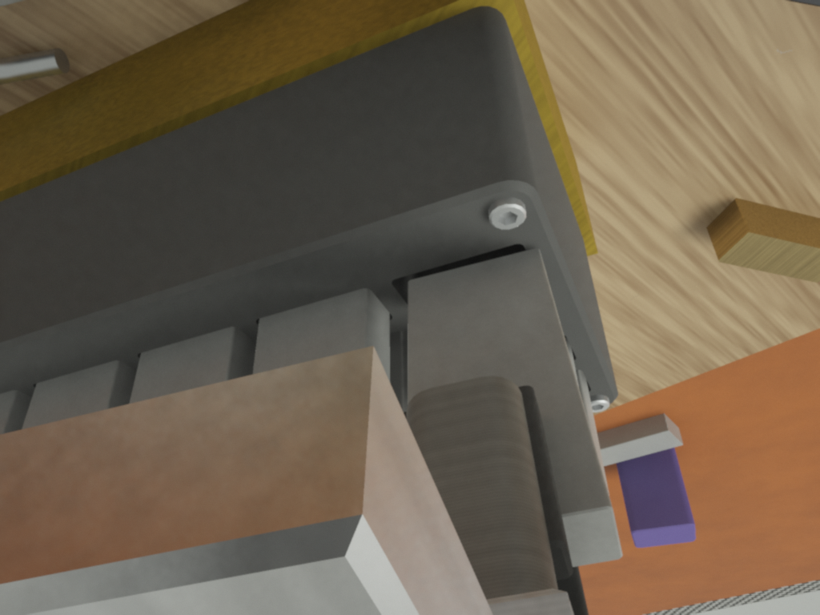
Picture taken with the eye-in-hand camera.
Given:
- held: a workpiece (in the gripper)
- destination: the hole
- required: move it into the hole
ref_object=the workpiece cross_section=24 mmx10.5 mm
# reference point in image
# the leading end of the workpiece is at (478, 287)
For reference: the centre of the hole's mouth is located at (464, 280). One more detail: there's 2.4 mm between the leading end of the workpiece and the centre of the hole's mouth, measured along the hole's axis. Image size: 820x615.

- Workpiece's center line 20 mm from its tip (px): (489, 360)
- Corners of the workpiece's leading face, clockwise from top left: (406, 280), (539, 246), (549, 293), (423, 324)
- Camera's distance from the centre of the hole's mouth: 12.7 cm
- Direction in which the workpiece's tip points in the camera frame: [0.00, -0.60, 0.80]
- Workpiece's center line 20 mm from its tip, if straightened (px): (489, 384)
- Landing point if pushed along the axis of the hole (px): (477, 276)
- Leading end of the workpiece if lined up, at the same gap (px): (465, 290)
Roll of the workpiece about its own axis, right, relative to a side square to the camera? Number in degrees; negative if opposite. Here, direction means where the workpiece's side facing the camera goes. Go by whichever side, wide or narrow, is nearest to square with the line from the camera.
-7.3
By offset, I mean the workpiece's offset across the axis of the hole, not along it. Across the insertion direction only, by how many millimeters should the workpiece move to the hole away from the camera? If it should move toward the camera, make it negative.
+0.7 mm
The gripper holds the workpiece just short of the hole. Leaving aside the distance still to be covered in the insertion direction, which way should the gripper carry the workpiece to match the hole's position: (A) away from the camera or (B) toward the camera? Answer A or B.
A
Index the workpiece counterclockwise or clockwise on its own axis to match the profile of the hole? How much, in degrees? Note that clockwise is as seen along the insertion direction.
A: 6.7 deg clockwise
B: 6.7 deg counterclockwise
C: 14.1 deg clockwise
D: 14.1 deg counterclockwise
B
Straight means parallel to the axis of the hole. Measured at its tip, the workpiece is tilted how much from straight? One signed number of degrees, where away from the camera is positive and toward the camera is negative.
+17.8°
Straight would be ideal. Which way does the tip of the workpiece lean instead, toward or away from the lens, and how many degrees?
Away from the lens, 17.8°
